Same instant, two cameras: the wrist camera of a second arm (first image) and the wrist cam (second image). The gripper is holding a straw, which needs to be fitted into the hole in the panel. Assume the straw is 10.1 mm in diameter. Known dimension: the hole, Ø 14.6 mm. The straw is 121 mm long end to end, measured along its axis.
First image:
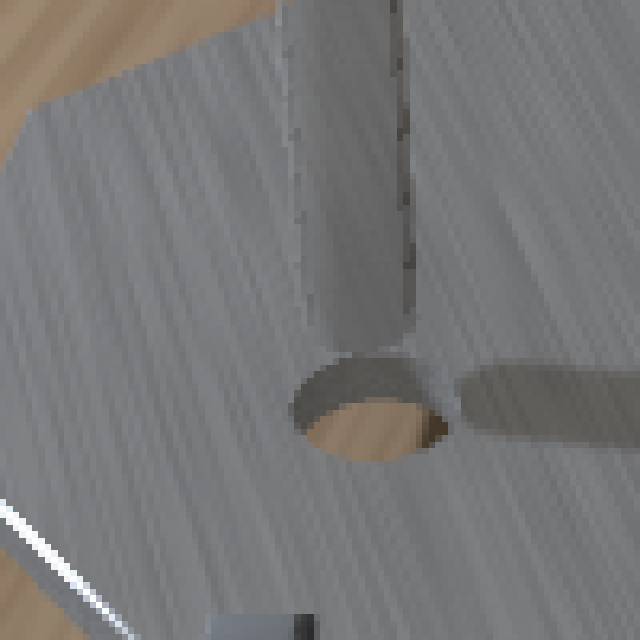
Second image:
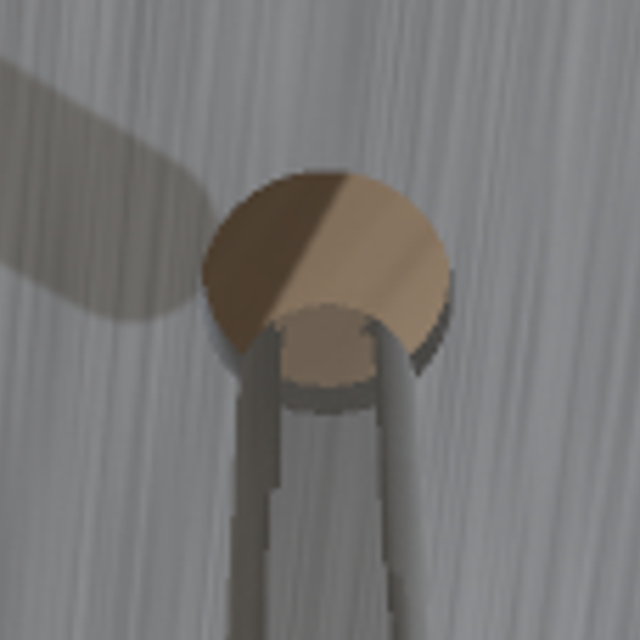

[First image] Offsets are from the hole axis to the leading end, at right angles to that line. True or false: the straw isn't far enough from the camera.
False
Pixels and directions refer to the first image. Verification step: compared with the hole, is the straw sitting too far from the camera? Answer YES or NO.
YES
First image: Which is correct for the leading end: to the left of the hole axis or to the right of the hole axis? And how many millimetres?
left, 1.0 mm
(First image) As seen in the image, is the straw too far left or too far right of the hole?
Too far left
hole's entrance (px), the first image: (376,406)
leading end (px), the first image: (359,317)
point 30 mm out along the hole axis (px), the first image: (358,118)
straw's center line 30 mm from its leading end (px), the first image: (340,19)
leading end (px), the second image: (327,390)
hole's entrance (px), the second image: (326,294)
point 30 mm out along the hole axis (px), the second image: (328,464)
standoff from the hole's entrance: 7.4 mm
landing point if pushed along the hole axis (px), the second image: (326,350)
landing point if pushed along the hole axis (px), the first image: (363,383)
